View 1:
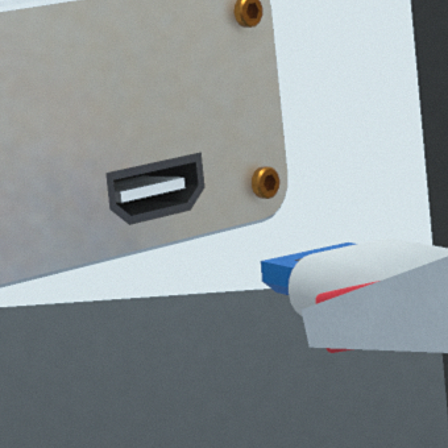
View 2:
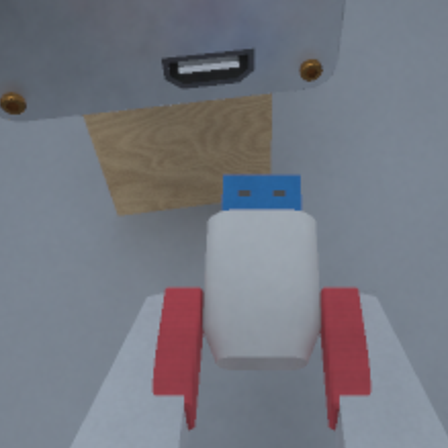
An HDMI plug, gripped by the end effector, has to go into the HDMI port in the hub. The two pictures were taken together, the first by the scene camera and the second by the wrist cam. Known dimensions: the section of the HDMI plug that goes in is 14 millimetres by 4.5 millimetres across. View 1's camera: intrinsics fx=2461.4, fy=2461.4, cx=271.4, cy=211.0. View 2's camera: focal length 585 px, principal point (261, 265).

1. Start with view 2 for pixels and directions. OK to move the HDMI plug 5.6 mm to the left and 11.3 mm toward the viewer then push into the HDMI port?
No. Swing the HDMI plug's tail end 9.4° to the right, pivoting on its leading end. Then make that move, and guide it straight in.
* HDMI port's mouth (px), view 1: (157, 190)
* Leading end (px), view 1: (304, 268)
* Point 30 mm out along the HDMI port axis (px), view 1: (320, 197)
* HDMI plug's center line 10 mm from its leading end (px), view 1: (352, 278)
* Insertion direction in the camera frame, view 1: [-0.70, -0.04, 0.71]
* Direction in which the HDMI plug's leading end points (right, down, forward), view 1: [-0.58, -0.11, 0.81]
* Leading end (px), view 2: (261, 181)
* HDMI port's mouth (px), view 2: (209, 70)
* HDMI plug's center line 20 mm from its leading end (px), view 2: (261, 276)
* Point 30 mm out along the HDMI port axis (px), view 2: (231, 194)
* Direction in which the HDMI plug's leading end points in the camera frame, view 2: [0.00, -0.87, 0.50]
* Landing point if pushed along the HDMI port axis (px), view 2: (246, 109)
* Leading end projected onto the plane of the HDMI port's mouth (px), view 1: (202, 260)
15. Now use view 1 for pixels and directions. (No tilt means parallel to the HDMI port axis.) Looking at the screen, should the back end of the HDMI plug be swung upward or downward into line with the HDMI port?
upward
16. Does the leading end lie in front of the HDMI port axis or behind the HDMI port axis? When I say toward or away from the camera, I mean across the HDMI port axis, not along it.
Behind
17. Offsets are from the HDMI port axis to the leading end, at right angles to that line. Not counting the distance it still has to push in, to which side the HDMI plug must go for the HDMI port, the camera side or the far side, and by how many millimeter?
To the camera side, 8.9 mm.
